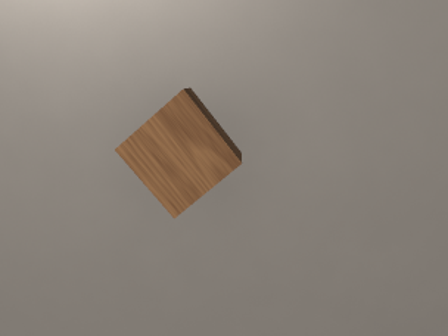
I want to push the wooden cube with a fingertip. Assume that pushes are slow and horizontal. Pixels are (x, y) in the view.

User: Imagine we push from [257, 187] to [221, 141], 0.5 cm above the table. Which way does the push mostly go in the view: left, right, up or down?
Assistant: up

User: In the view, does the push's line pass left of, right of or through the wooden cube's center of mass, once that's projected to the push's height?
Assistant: Right of it

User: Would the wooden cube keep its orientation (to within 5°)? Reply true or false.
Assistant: false
